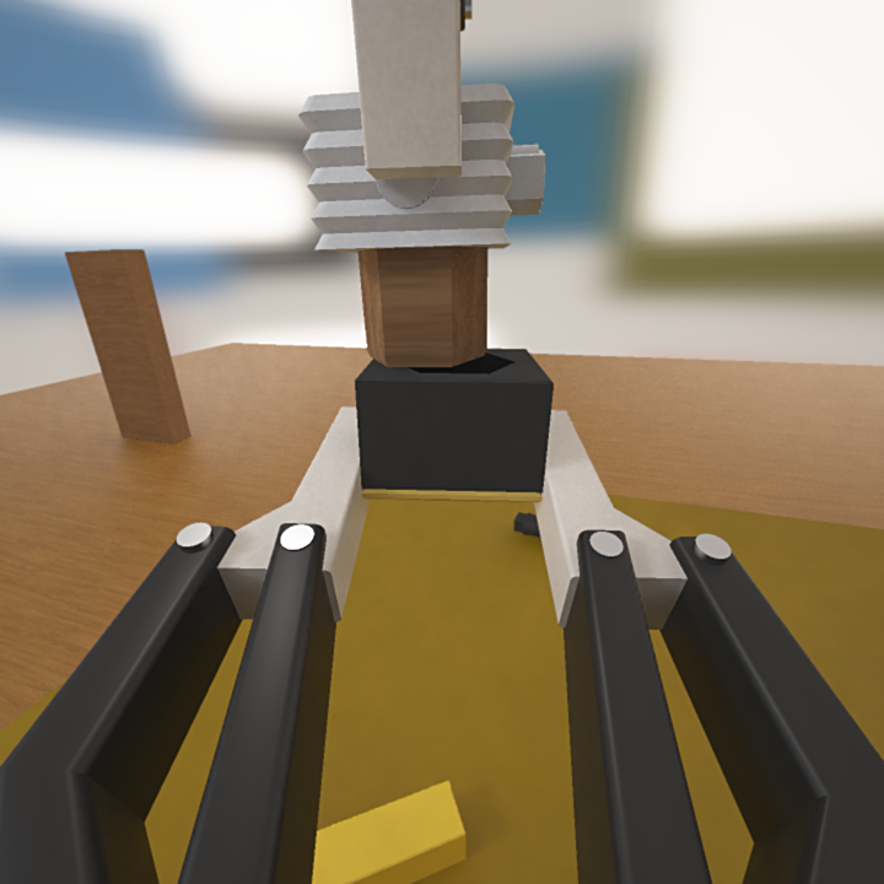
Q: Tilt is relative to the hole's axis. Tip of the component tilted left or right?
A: Right
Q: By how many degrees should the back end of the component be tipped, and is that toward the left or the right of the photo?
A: 2°, toward the right.
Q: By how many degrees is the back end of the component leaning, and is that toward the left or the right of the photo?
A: 2°, toward the left.
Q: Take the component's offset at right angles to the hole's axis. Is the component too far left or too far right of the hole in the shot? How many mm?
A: Left, 5.7 mm
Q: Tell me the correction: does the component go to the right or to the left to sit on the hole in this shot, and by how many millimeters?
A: To the right, 5.7 millimeters
